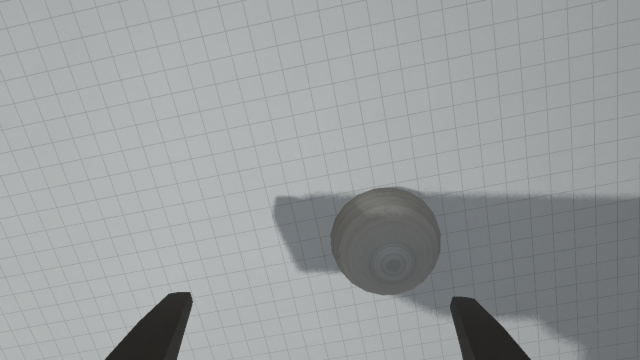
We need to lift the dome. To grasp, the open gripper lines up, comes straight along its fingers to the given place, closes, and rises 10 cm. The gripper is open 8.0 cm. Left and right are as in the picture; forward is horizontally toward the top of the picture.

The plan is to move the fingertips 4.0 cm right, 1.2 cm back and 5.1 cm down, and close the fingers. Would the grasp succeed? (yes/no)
yes

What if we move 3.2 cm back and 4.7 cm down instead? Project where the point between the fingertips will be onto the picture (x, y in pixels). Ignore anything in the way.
(322, 301)

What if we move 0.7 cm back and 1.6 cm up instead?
(320, 352)

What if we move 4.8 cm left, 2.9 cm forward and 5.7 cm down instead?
(210, 163)

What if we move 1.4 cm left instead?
(276, 298)
